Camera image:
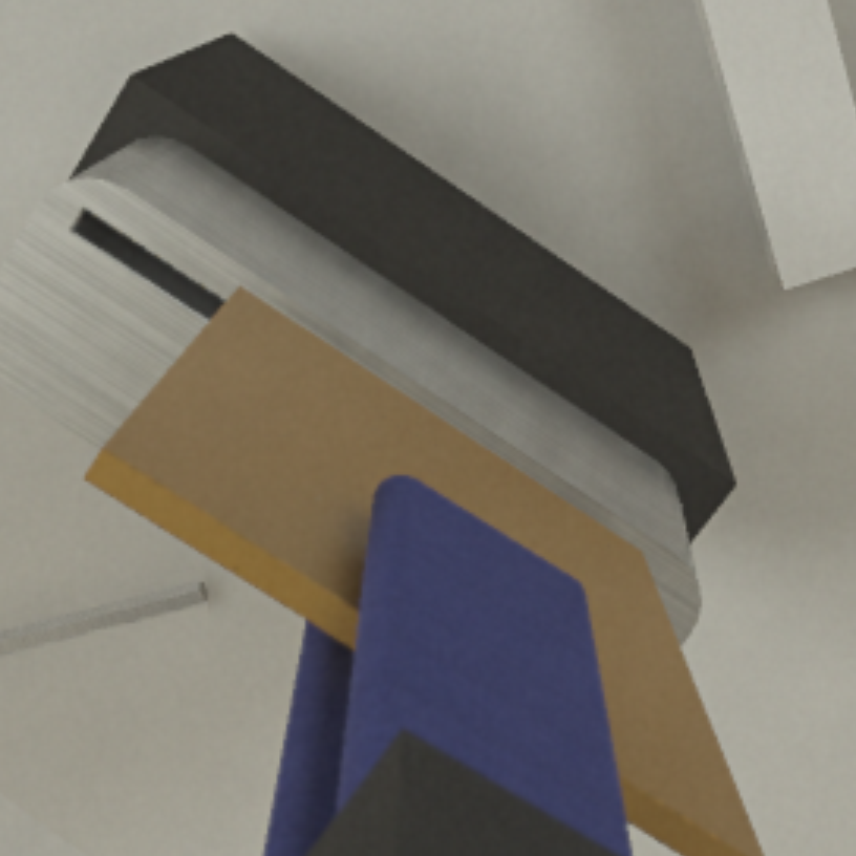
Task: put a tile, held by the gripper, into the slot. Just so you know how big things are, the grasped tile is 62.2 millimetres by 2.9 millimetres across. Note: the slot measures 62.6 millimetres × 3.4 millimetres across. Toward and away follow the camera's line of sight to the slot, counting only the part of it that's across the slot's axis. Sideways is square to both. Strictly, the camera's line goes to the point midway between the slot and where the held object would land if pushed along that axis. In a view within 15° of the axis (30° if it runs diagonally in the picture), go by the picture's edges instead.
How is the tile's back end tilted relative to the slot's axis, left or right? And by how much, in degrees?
right, 1°

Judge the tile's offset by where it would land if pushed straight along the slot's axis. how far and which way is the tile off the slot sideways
22.9 mm right

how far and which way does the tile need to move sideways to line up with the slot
22.9 mm left

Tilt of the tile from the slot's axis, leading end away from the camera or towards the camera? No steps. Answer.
away

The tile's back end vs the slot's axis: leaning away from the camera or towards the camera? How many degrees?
towards, 5°

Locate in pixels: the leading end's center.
(438, 430)

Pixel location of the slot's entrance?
(280, 353)

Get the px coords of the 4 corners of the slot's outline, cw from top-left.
(84, 209), (481, 471), (467, 490), (71, 231)

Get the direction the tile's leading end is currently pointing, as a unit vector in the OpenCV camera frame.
[-0.01, -0.26, 0.96]

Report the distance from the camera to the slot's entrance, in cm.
22.9 cm

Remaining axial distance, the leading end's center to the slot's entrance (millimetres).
10.0 mm

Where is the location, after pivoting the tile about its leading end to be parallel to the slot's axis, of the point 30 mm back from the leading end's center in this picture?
(423, 508)

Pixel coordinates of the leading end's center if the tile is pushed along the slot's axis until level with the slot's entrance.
(443, 408)
